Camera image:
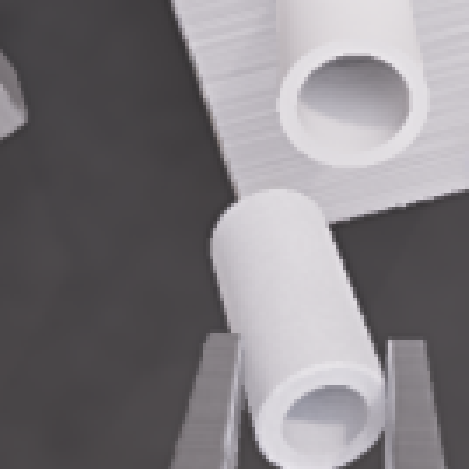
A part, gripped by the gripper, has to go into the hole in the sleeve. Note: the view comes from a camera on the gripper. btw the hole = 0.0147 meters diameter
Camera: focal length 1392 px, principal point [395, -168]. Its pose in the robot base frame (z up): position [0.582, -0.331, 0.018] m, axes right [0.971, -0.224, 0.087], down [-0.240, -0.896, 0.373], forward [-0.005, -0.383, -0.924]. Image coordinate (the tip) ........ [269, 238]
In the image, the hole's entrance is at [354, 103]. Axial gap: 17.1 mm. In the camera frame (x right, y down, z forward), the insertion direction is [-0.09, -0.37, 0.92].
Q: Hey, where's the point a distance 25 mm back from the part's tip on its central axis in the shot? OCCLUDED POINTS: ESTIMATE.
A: [316, 391]

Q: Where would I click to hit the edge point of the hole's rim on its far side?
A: [356, 152]

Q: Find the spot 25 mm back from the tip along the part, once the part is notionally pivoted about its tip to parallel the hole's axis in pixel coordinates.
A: [270, 398]

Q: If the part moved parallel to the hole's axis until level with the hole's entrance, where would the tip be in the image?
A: [269, 153]

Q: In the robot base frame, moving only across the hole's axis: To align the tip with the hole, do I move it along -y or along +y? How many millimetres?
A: +y, 4.2 mm

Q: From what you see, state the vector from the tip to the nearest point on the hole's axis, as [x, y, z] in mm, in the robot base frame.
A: [12.3, 4.2, 0.0]

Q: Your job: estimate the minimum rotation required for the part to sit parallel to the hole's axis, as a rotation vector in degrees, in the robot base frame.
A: [-2, -11, 0]

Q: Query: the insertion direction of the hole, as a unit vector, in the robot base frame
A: [0.00, 0.00, -1.00]

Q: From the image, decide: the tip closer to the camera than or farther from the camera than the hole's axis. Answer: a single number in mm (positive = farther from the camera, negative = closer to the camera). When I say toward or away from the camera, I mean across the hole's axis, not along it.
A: 6.6

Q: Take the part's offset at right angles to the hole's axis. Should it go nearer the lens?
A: Yes

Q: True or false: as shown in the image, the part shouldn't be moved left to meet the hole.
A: True

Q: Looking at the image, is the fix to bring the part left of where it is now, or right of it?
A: The fix is to bring it right.

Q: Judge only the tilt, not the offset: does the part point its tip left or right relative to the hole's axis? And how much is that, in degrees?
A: Left, 11 degrees

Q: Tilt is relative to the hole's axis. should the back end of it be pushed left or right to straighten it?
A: left
